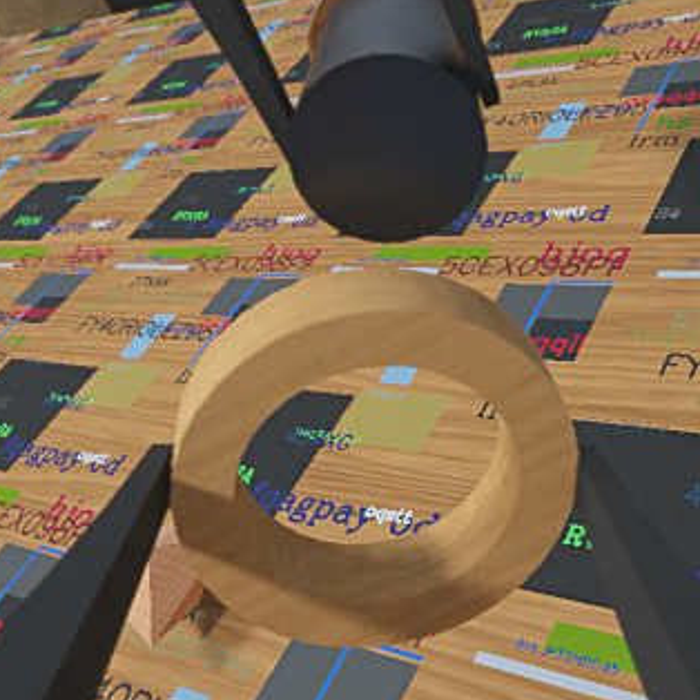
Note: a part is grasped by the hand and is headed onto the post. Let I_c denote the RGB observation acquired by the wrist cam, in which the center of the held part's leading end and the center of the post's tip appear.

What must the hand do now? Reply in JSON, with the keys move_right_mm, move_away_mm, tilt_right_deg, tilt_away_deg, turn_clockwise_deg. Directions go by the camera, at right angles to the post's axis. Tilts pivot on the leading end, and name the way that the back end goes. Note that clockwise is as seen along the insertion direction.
{"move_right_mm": 0.0, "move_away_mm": -34.2, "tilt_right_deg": -9, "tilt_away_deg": -1, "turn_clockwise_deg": 0}

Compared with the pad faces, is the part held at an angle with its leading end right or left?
left

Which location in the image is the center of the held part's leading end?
(368, 436)

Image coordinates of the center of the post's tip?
(387, 151)

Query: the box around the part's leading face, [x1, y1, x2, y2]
[176, 267, 553, 585]

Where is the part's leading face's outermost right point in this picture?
(552, 432)

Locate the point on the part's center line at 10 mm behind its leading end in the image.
(378, 486)

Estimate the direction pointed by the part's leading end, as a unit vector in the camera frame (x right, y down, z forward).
[-0.12, -0.38, 0.91]

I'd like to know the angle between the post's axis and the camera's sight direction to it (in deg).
19.0

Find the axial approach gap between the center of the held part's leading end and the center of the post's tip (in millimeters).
10.8

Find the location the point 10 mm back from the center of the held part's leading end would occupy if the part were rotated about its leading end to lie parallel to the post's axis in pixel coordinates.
(365, 485)
